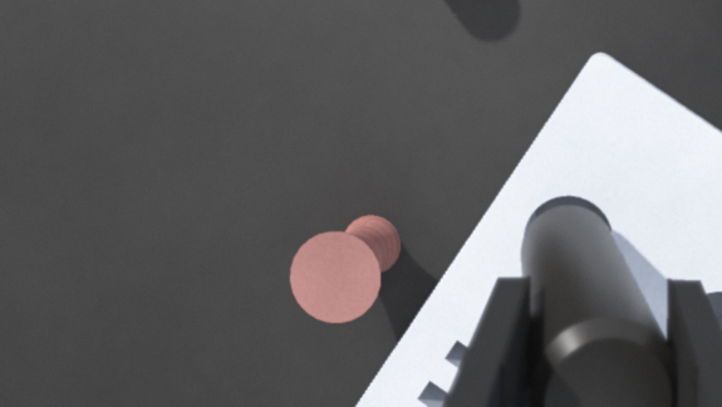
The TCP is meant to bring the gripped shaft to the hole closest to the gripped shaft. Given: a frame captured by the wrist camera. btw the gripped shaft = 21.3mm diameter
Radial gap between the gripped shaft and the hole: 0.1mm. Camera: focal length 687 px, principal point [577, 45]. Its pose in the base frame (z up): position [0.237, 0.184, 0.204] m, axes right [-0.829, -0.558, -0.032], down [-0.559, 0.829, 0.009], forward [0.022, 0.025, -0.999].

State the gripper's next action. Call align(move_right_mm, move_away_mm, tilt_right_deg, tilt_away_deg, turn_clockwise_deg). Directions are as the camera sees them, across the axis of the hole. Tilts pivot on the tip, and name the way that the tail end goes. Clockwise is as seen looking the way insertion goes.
align(0.0, 0.0, -8, 0, 0)
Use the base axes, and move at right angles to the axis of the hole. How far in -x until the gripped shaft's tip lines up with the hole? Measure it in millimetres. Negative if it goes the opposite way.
0.0
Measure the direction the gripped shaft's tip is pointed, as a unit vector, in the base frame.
[0.12, 0.06, -0.99]
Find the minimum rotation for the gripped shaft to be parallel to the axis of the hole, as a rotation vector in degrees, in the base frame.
[-4, 7, 0]
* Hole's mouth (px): [568, 240]
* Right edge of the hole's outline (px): [613, 248]
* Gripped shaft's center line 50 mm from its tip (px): [595, 351]
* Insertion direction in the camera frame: [0.03, -0.01, 1.00]
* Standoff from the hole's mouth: 6.6 mm
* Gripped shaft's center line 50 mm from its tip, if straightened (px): [551, 347]
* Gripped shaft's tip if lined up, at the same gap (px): [567, 249]
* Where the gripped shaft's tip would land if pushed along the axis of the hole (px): [568, 240]
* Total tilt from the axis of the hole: 8 deg
